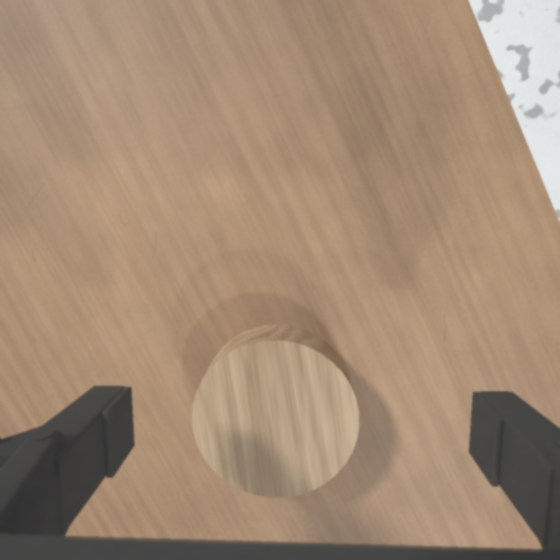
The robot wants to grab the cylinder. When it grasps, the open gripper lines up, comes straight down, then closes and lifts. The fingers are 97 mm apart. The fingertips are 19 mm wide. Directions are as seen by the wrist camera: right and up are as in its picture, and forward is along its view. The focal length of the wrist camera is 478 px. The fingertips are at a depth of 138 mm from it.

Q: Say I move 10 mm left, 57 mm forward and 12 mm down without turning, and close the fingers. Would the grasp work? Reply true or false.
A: true

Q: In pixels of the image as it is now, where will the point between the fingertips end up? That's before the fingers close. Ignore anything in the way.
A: (269, 406)

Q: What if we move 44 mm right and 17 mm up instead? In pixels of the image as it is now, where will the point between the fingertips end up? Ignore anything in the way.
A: (453, 360)

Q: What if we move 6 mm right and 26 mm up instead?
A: (320, 329)

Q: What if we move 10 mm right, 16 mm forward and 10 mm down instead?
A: (327, 434)

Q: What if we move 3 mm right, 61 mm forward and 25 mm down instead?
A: (300, 437)
